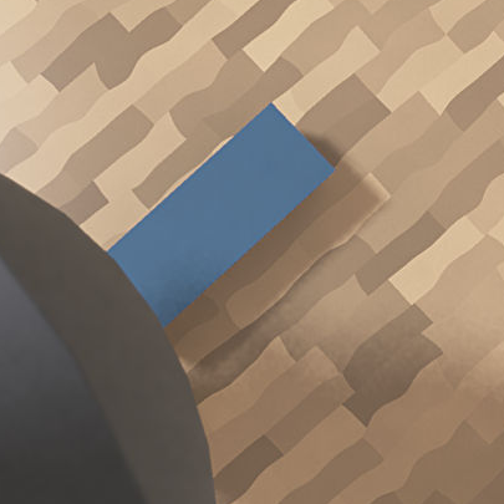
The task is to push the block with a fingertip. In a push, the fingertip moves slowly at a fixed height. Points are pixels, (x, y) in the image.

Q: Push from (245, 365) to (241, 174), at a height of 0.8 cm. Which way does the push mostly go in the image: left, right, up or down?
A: up

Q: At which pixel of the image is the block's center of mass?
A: (204, 230)

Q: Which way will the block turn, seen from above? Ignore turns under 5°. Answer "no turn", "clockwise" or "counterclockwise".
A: counterclockwise
